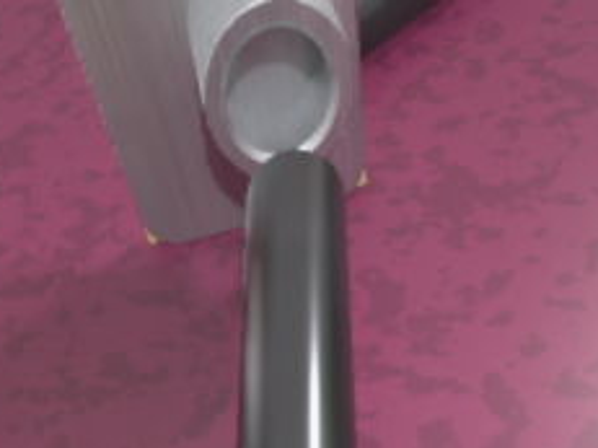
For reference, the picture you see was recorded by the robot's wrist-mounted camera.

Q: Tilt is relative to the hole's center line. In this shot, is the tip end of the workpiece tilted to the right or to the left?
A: It's tilted to the right.
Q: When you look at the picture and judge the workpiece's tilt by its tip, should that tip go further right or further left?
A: The tip should go further left.
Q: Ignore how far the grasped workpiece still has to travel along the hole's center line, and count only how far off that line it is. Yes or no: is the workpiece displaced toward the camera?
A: No
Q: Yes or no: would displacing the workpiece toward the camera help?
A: Yes
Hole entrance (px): [280, 98]
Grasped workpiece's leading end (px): [296, 202]
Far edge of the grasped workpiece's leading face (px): [309, 247]
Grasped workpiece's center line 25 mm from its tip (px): [296, 294]
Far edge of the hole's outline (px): [295, 153]
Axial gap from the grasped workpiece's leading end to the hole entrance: 28.4 mm
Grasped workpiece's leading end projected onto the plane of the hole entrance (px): [273, 120]
